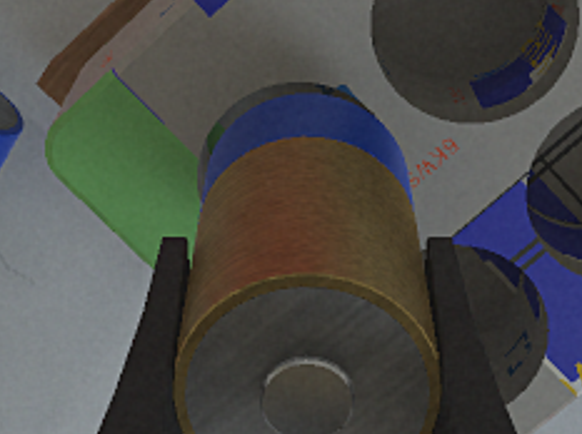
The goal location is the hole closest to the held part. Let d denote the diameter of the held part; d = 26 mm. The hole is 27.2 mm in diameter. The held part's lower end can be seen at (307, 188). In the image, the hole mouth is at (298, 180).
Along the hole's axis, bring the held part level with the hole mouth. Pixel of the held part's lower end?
(305, 166)

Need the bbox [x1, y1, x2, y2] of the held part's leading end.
[206, 92, 408, 278]

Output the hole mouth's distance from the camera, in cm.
19.4 cm

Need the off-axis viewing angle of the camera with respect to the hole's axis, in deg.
18 degrees

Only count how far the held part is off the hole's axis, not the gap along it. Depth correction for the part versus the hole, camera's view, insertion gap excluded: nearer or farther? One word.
farther

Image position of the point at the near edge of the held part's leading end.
(302, 92)

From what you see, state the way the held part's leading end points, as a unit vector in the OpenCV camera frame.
[0.00, -0.39, 0.92]

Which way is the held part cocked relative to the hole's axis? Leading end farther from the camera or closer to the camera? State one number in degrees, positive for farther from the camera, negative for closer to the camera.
-5

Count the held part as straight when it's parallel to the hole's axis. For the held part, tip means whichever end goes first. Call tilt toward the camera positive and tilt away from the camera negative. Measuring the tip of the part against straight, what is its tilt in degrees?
+5°

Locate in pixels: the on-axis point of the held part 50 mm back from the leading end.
(307, 395)
